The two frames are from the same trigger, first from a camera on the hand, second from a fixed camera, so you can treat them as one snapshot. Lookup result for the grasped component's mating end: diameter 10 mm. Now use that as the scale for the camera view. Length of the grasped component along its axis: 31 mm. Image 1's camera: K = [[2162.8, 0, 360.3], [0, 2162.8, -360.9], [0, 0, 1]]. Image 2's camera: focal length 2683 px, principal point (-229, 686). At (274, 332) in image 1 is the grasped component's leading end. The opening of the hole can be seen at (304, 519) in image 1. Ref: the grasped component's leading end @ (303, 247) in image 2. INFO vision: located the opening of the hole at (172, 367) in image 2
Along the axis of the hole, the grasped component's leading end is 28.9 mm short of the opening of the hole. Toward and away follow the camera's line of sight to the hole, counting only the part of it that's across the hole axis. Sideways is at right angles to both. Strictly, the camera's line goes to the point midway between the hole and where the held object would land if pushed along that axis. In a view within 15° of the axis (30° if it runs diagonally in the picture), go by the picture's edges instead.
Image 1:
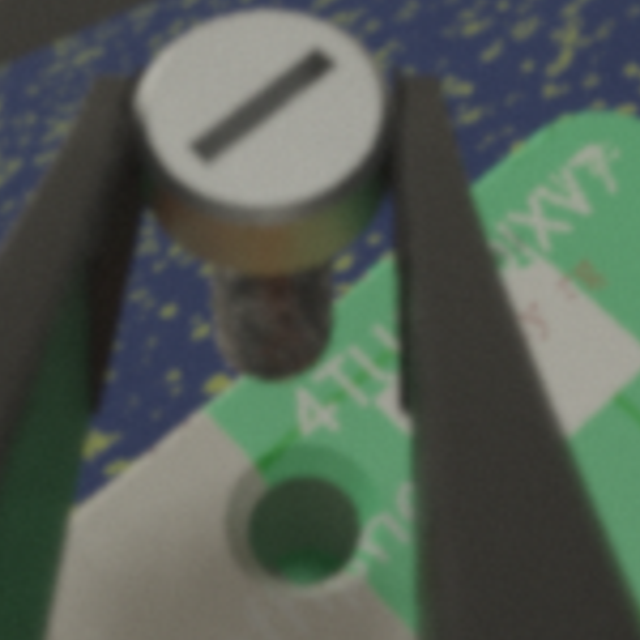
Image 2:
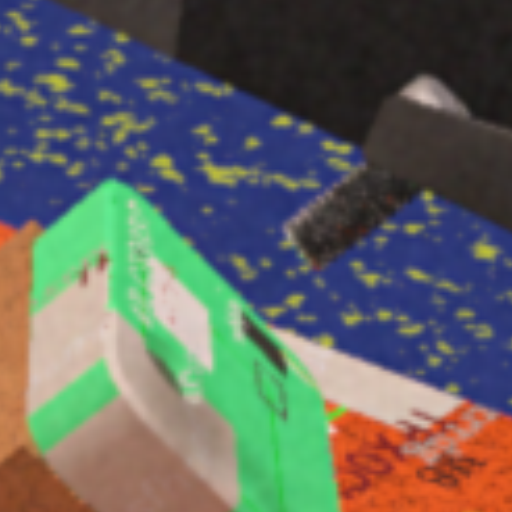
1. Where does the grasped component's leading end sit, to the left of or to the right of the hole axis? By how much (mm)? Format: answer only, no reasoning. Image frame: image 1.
Left, 2 mm
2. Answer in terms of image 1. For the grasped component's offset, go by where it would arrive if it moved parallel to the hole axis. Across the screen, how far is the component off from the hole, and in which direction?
2 mm to the left
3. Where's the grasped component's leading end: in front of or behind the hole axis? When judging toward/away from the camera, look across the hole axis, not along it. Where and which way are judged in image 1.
Behind
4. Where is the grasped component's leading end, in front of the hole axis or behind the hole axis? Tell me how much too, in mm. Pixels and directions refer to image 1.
Behind, 2 mm
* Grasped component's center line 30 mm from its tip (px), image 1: (264, 111)
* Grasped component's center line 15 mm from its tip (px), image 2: (379, 187)
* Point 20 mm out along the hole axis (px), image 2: (268, 292)
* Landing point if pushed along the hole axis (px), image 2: (162, 358)
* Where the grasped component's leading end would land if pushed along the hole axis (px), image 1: (283, 502)
